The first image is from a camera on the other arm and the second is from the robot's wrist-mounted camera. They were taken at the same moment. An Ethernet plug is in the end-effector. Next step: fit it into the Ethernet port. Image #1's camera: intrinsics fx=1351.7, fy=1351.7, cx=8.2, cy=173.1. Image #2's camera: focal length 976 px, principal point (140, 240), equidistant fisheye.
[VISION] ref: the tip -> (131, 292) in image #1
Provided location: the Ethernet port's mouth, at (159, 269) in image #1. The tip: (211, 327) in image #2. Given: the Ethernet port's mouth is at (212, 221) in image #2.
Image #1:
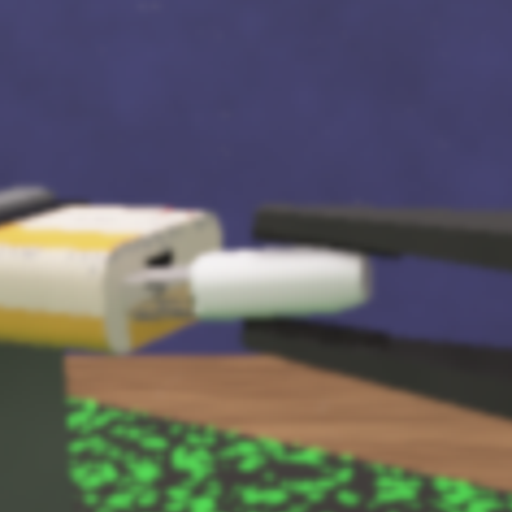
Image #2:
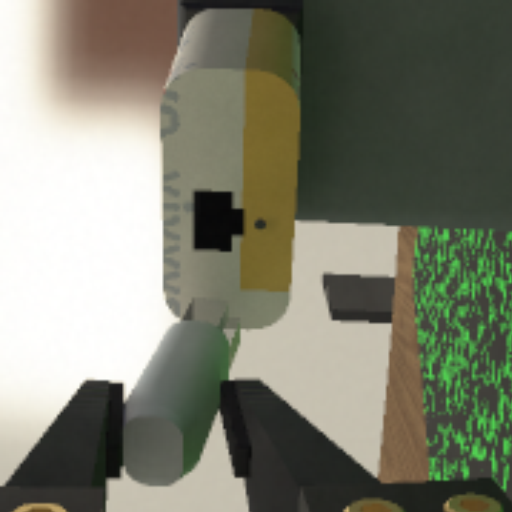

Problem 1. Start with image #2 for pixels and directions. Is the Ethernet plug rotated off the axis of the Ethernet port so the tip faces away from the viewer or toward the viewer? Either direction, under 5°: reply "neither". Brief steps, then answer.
Tip at (211, 327)
30 mm back along its center line: (177, 399)
If it were straight, that would be at (194, 435)
The difference has a component of 29.3 px toward the viewer
At about 4.78 px/mm, that's 29.3 / 4.78 = 6.1 mm
Its back end leans asin(6.1 / 30) = 12° that way, so its tip points away from the viewer
Answer: away
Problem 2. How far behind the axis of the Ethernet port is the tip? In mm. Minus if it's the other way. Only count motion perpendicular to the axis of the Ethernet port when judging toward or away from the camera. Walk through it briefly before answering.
Image #2: tip at (211, 327), Ethernet port at (212, 221)
Image #1: tip at (131, 292), Ethernet port at (159, 269)
Let g be the gap along the axis, d the offset away from image #2's camera, and s the offset to the right in image #2
s ≈ 2.8 mm
In image #2 it looks 19.3 mm out along the axis: 0.49 g + 0.87 d - 0.01 s = 19.3
In image #1 it looks -5.5 mm out along the axis: 0.87 g - 0.5 d + 0.06 s = -5.5
Solving: g = 4.7 mm, d = 19.6 mm
Answer: 19.6
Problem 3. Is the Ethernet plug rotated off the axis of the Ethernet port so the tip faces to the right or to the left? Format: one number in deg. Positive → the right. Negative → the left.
7
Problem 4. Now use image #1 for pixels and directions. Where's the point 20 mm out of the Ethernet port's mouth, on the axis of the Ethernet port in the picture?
(243, 275)
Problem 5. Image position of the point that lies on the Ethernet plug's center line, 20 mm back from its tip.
(226, 285)
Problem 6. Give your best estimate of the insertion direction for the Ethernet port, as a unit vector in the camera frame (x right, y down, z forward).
[-0.80, -0.02, 0.60]
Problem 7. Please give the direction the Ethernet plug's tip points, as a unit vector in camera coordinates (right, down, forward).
[-0.90, 0.10, 0.42]
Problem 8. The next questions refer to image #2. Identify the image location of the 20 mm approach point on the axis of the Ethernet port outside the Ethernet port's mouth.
(202, 281)
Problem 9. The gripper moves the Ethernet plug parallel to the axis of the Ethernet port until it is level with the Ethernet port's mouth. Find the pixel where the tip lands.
(213, 313)
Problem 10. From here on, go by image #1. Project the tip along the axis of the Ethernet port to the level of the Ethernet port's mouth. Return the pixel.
(111, 290)
